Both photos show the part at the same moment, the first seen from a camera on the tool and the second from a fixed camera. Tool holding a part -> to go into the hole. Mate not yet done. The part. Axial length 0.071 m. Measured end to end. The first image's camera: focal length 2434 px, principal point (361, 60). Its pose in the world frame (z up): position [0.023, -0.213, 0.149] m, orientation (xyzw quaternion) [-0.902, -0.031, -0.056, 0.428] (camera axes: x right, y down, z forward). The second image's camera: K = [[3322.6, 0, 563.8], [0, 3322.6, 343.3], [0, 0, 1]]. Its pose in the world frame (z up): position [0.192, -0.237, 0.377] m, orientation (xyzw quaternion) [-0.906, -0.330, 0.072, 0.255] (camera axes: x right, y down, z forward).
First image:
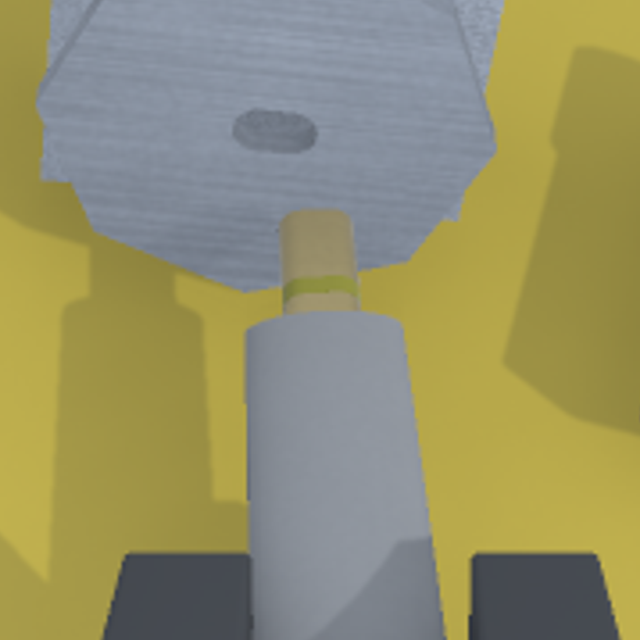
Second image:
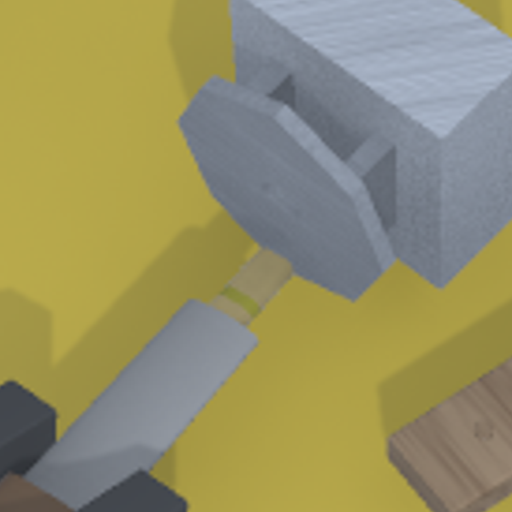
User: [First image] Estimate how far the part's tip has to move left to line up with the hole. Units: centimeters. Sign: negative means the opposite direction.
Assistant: +0.33
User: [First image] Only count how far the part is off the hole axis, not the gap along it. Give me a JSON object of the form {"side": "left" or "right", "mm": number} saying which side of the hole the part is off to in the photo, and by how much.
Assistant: {"side": "right", "mm": 3.3}
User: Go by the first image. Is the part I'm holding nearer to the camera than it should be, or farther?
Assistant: It's farther than it should be.
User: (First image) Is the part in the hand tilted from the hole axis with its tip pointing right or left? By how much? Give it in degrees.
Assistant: 4° left
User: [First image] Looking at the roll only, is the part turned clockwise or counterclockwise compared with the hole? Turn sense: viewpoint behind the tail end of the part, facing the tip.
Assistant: counterclockwise
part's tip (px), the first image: (315, 224)
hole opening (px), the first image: (274, 132)
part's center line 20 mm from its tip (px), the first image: (331, 429)
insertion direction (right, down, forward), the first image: [0.01, -0.63, 0.78]
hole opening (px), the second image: (282, 199)
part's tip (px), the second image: (277, 260)
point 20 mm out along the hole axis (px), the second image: (172, 304)
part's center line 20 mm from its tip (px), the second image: (177, 373)
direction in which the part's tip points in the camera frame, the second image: [0.57, -0.70, 0.43]
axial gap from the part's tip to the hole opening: 0.52 cm
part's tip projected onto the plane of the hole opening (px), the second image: (305, 233)
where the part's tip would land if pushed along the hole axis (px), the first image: (316, 177)
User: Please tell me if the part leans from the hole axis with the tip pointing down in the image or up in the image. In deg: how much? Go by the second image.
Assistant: 4° up
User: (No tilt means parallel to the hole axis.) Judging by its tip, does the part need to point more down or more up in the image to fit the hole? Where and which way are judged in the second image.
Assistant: down
